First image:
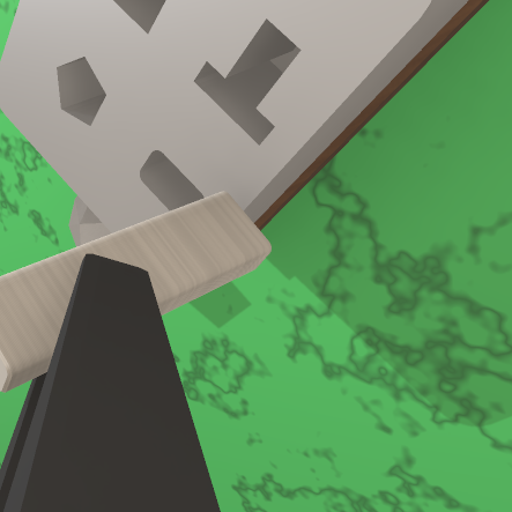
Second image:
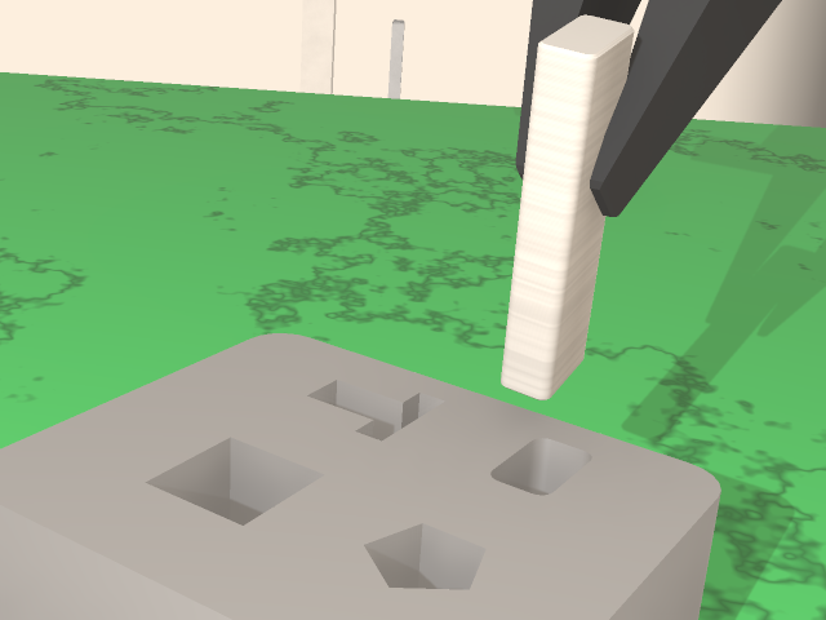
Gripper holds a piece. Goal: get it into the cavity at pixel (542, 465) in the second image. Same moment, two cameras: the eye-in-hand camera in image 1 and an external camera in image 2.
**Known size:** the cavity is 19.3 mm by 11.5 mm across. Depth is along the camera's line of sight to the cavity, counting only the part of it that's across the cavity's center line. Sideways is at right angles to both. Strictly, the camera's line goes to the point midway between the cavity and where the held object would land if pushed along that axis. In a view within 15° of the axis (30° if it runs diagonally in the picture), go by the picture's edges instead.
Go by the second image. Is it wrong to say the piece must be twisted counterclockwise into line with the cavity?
Yes
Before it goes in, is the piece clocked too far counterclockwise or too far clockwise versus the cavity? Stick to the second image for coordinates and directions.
counterclockwise
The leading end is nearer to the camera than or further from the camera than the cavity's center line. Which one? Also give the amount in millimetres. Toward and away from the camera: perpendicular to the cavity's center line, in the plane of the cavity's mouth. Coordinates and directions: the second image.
Further, 23.8 mm
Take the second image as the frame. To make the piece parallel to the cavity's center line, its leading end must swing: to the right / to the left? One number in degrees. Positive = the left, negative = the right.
-1
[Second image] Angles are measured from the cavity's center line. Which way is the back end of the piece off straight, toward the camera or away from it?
Toward the camera, by 11°.
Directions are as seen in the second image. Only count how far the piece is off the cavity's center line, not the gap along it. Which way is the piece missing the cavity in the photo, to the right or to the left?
It's missing it to the left.
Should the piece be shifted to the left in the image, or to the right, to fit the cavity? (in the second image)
It should be shifted to the right.
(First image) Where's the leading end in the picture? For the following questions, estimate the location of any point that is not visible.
(239, 229)
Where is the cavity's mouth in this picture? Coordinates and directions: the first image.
(171, 187)
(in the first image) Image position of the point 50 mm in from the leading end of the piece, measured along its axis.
(55, 310)
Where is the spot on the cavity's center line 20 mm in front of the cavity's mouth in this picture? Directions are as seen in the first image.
(121, 215)
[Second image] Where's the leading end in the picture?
(542, 371)
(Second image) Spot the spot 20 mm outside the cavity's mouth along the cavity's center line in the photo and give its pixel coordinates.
(554, 357)
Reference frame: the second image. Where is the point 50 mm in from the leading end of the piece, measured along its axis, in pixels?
(575, 124)
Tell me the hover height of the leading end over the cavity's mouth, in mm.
6.9 mm
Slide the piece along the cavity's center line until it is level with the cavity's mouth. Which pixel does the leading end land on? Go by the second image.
(538, 404)
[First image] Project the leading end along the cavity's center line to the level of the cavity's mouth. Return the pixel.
(254, 218)
